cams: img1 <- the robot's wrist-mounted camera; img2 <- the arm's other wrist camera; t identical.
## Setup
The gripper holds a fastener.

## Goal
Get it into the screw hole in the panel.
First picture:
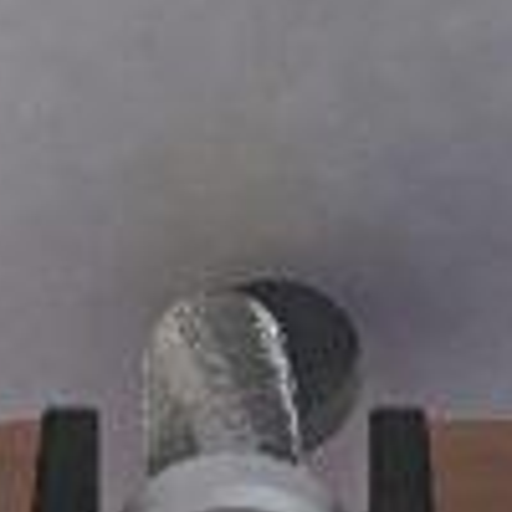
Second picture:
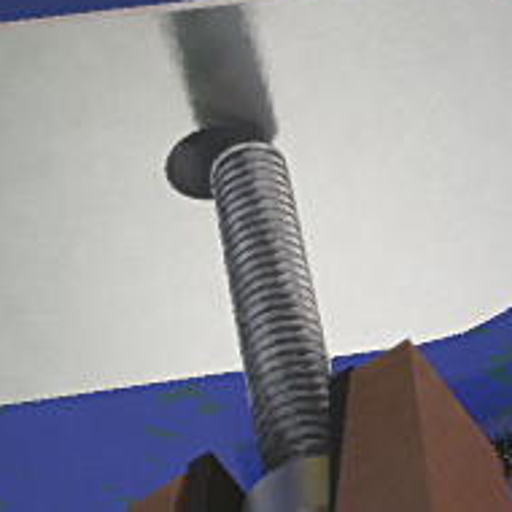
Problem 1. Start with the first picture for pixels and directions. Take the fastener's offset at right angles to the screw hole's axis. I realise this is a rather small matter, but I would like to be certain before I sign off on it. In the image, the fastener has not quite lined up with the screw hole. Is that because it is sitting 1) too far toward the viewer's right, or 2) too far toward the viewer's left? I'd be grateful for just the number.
2
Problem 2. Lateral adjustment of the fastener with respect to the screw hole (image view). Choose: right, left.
Right
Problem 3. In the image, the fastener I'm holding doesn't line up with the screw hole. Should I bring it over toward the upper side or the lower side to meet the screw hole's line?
lower
